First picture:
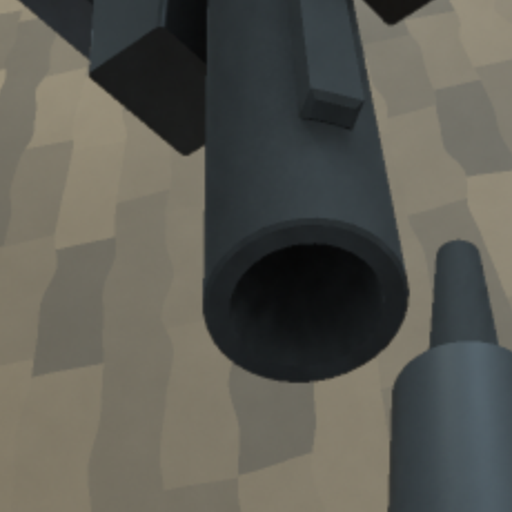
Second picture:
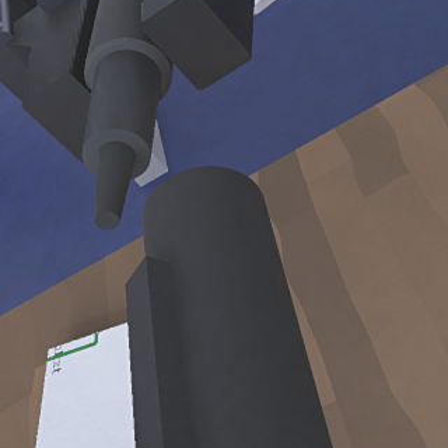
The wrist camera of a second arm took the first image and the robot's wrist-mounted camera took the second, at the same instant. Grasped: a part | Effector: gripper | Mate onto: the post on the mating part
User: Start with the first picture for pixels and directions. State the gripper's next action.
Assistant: Tilt the part's back end 6.6° right and 3.9° toward the camera, pivoting on its leading end. Move the part 9.2 mm right and 5.0 mm toward the camera. Then guide it straight on.
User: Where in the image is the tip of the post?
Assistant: (458, 256)
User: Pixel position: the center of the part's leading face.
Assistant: (307, 305)
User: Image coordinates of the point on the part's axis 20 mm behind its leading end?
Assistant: (291, 127)
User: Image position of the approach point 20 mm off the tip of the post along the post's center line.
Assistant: (445, 65)
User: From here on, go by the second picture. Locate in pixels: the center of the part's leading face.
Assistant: (203, 212)
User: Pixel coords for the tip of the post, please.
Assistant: (107, 220)
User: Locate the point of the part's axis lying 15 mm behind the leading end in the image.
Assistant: (224, 328)
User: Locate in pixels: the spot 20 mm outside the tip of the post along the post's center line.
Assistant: (83, 387)
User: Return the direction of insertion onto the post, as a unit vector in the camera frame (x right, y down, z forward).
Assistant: [0.00, -0.54, 0.84]
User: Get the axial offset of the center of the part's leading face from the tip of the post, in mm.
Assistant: 1.0
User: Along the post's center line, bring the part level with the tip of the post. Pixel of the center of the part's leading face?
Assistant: (203, 206)
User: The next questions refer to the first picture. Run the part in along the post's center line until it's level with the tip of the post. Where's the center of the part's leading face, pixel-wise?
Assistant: (306, 317)
